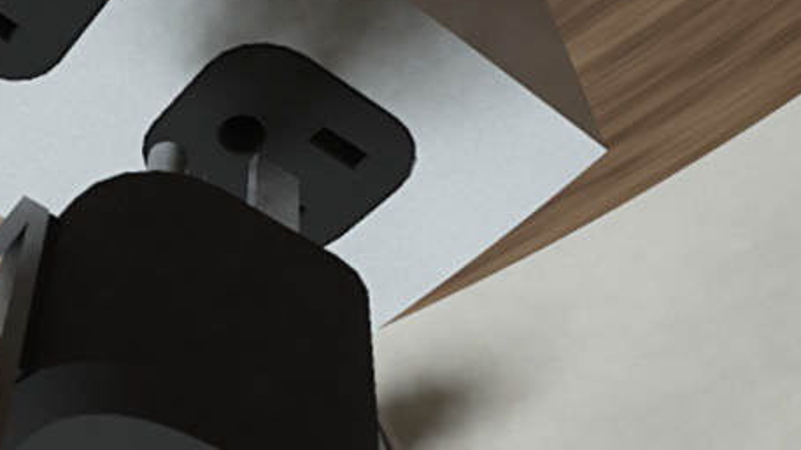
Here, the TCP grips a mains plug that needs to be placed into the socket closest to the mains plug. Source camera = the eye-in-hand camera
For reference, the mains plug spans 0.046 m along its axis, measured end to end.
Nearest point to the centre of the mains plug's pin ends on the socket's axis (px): (274, 202)

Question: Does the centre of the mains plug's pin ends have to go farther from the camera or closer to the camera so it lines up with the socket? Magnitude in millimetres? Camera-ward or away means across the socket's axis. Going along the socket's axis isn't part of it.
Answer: Farther, 2.6 mm

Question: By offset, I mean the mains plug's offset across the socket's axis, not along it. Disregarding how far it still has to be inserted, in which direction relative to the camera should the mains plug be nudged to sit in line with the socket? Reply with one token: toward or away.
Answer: away

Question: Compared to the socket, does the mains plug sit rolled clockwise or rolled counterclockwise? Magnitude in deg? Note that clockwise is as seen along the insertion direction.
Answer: Counterclockwise, 0.3 degrees
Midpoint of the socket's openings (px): (278, 157)
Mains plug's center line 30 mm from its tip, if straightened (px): (174, 376)

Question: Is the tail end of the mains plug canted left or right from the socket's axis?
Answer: Right

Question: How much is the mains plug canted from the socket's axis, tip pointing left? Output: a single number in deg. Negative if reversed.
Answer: 1.7

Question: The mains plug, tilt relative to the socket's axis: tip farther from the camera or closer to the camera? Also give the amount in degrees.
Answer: Farther, 1.9 degrees

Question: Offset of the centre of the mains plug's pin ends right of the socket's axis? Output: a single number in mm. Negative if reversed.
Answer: -8.3

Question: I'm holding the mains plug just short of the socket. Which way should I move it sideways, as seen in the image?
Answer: Right.
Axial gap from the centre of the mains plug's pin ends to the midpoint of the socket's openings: 8.7 mm
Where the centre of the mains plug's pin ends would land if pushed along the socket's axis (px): (216, 135)
